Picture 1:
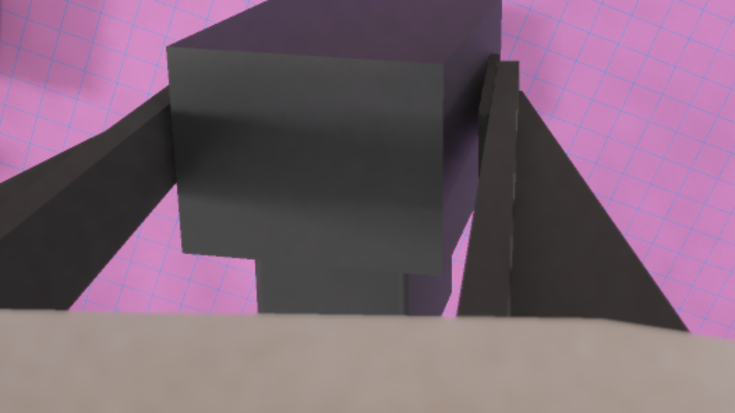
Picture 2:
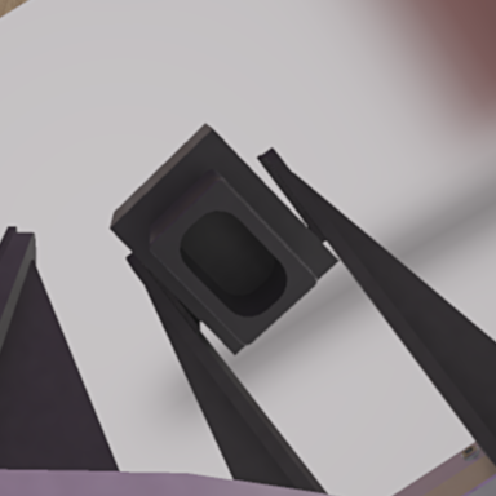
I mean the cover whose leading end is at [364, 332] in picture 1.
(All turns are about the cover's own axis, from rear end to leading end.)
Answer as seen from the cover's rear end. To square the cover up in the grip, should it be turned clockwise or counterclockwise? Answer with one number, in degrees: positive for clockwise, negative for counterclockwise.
-7
